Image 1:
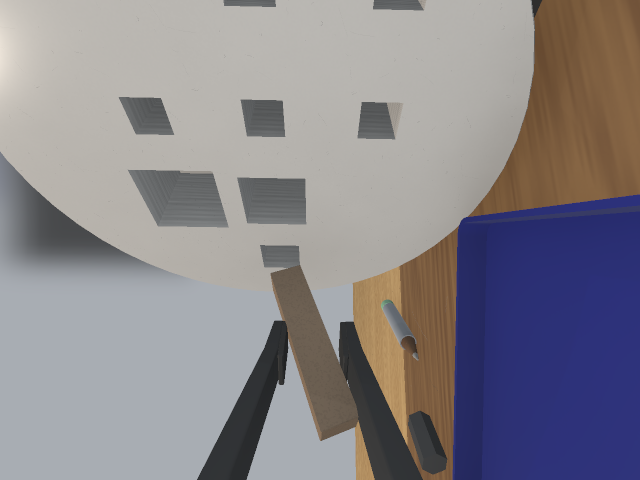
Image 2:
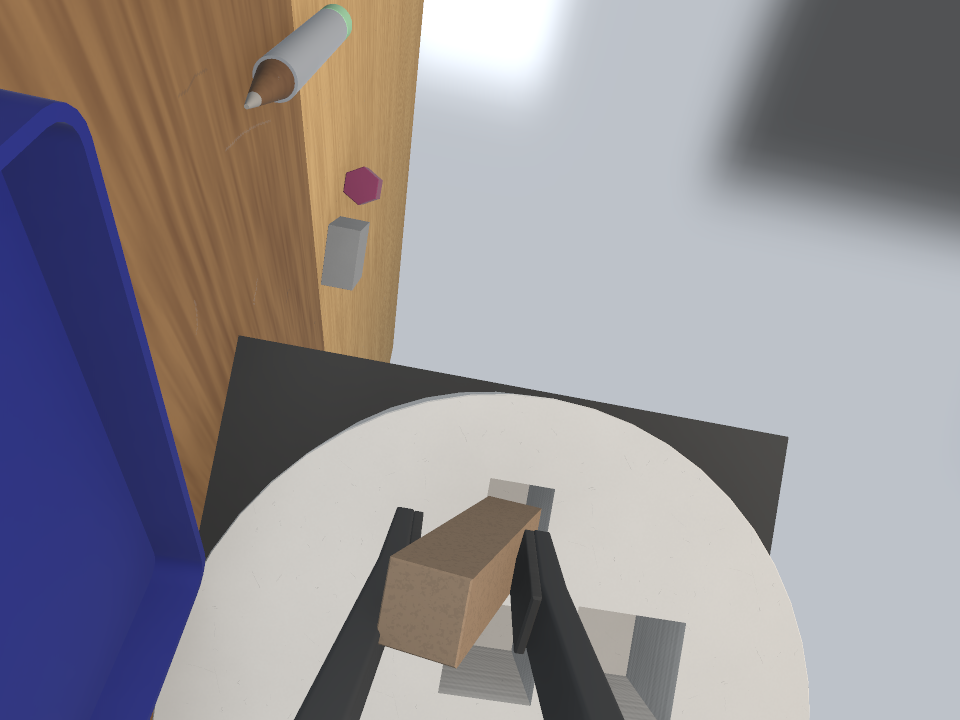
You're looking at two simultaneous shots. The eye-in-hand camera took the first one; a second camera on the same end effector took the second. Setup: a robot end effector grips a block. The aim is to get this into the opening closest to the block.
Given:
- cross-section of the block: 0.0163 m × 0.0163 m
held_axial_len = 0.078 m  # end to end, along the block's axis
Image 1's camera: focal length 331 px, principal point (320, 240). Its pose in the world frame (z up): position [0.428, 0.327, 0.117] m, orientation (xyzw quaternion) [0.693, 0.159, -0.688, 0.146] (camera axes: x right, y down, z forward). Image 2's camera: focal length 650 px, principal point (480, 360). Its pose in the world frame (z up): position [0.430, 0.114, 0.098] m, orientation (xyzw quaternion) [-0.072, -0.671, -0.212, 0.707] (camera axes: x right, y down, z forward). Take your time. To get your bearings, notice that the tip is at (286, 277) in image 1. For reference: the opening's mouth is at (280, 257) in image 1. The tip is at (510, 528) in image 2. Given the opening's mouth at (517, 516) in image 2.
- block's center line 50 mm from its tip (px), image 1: (316, 363)
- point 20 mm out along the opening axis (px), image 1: (277, 287)
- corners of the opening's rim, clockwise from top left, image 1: (259, 245), (298, 245), (300, 268), (264, 267)
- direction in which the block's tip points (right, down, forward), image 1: [-0.34, -0.71, 0.62]
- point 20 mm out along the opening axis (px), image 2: (527, 530)
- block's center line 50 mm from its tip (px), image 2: (464, 572)
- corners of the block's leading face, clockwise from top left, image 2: (489, 495), (541, 508), (531, 562), (479, 548)
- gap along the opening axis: 0.0147 m
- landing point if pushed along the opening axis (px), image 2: (503, 518)
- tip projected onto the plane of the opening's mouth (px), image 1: (288, 255)
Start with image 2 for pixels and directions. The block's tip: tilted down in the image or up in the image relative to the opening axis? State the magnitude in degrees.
down, 1°
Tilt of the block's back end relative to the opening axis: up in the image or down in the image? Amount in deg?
up, 1°
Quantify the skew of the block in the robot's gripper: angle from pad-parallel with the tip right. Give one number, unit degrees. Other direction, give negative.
20
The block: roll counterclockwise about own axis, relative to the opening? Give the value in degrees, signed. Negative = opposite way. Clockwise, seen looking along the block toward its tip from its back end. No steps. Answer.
0
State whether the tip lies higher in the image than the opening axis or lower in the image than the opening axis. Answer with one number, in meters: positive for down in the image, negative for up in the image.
0.0005
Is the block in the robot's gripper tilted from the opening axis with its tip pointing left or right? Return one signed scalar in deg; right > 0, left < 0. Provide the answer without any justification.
20
